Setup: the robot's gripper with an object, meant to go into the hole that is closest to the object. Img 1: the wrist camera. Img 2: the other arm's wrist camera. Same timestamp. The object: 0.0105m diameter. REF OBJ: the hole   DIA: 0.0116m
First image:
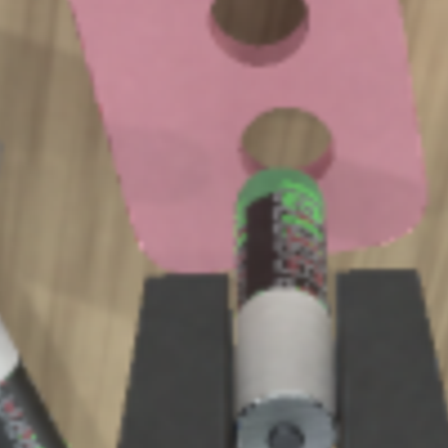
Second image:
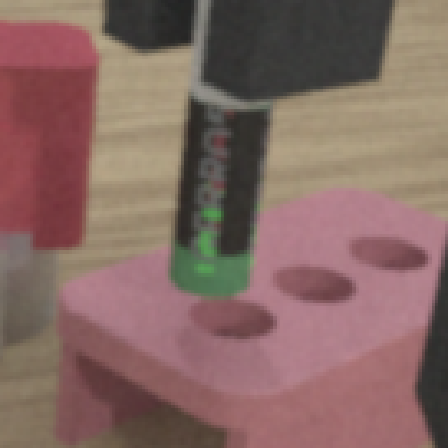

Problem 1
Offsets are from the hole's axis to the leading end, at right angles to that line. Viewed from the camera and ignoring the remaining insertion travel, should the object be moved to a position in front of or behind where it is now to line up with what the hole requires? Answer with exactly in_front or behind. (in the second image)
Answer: behind

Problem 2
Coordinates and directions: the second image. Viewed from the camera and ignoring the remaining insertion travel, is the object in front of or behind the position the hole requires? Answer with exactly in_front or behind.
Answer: in_front

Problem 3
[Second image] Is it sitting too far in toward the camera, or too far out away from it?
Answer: Too far in toward the camera

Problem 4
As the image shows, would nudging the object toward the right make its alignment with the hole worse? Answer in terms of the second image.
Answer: No

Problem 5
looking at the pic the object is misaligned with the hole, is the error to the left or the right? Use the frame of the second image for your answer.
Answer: to the left

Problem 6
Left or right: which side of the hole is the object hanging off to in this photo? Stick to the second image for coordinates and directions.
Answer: left
